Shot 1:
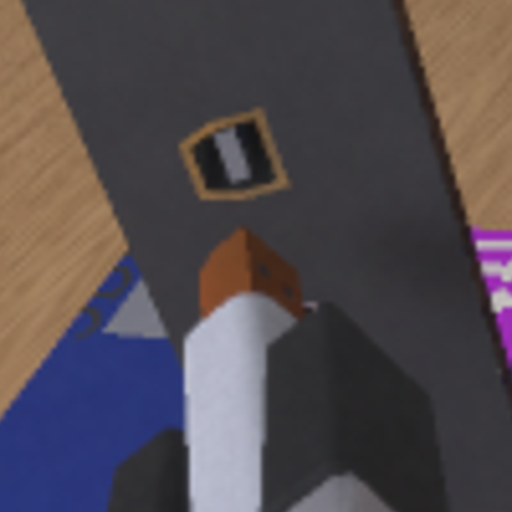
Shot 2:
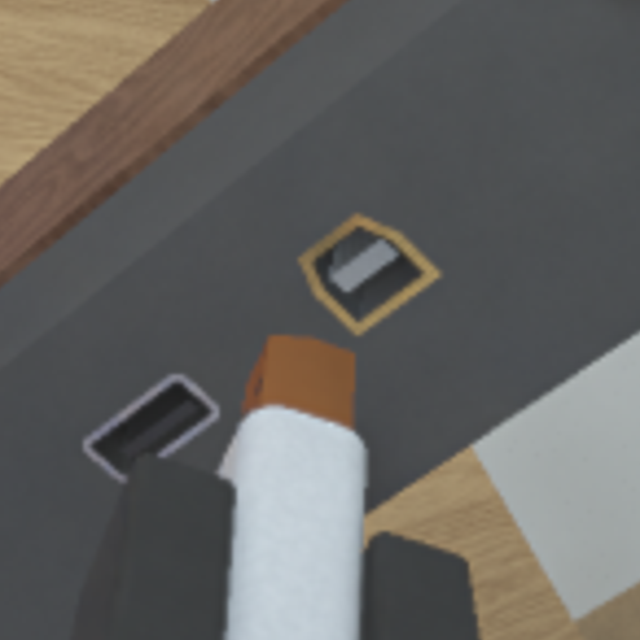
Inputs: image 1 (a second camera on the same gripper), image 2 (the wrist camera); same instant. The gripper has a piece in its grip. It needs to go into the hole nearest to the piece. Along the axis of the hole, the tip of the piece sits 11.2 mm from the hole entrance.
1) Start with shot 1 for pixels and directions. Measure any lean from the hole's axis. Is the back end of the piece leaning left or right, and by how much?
Right, 3°

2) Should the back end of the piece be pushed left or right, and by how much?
Left, 3°

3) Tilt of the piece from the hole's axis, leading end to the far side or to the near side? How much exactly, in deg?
1° to the far side

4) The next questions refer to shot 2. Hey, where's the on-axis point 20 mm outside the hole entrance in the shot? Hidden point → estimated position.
[346, 406]

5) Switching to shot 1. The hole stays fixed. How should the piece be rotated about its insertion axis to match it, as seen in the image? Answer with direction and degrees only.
clockwise 26 degrees

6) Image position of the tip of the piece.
[244, 268]

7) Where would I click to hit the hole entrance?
[232, 159]

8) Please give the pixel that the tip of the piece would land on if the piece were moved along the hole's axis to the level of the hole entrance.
[242, 204]

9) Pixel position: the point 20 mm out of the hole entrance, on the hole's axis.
[235, 277]

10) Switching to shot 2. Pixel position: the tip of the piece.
[298, 372]

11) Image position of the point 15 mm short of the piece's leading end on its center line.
[286, 494]

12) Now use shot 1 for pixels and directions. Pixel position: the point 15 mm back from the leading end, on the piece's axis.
[256, 368]

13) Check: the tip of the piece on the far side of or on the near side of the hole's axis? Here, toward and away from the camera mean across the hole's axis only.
far side

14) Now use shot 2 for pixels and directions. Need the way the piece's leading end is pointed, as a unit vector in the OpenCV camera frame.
[0.05, -0.45, 0.89]

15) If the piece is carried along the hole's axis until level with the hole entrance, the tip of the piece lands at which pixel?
[310, 300]

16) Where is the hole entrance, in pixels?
[363, 271]
